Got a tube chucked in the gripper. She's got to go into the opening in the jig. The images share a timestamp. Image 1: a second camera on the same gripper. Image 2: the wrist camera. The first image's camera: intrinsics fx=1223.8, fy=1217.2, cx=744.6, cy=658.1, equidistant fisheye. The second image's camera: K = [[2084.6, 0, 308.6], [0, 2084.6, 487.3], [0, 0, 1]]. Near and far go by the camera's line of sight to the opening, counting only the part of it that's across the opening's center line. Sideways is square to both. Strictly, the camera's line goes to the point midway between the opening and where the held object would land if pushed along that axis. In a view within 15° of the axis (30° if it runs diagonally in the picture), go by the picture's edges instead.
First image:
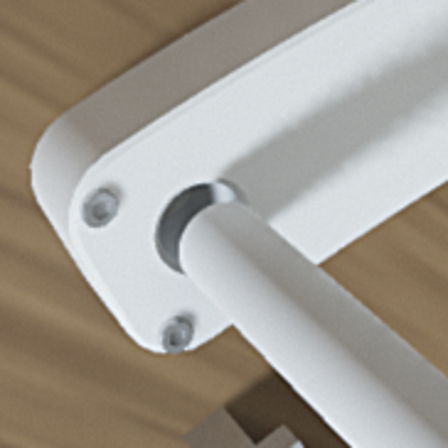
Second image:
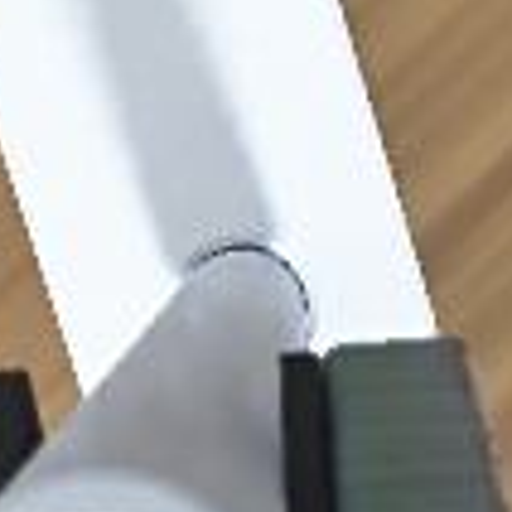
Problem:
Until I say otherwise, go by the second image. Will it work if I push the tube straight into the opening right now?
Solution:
Yes. It's lined up and straight, so slide it straight in.
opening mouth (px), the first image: [203, 226]
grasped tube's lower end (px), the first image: [221, 243]
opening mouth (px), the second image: [244, 309]
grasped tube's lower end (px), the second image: [240, 315]
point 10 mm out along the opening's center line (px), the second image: [239, 319]
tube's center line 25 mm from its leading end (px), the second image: [229, 343]
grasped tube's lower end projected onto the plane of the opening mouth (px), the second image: [243, 309]
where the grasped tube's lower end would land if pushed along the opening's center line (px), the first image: [203, 226]
